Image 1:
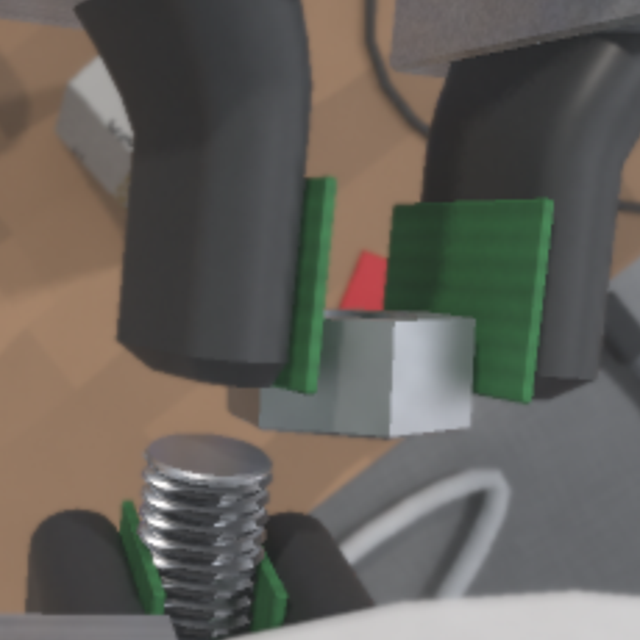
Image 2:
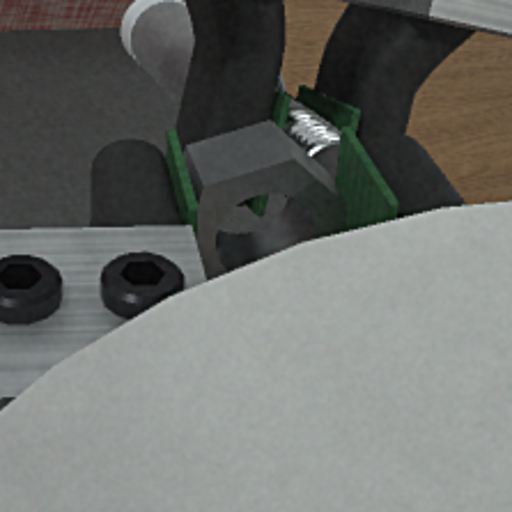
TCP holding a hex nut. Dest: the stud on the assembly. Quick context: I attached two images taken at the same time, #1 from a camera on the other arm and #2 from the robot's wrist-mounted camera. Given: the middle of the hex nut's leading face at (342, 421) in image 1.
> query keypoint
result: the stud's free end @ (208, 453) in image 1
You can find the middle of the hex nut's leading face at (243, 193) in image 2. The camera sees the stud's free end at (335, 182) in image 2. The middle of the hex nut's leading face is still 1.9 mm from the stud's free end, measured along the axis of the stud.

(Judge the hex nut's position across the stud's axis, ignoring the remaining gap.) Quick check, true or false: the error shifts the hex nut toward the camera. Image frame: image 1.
False
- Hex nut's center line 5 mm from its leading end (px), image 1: (345, 358)
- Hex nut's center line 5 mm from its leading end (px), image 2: (256, 218)
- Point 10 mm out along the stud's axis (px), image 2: (374, 215)
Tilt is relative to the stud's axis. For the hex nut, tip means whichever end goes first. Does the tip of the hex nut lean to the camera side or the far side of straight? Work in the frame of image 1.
It leans to the camera side, by 11°.
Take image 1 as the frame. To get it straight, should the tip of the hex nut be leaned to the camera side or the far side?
Lean it 11° to the far side.
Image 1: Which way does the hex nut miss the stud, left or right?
right
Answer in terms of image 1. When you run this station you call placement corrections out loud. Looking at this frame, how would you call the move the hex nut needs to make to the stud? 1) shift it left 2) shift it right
1
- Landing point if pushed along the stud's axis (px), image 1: (339, 444)
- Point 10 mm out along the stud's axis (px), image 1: (220, 328)
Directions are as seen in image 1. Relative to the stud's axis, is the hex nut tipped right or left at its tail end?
Left
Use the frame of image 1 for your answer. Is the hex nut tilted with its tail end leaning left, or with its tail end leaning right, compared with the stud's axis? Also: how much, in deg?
Left, 4°
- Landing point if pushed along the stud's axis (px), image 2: (238, 187)
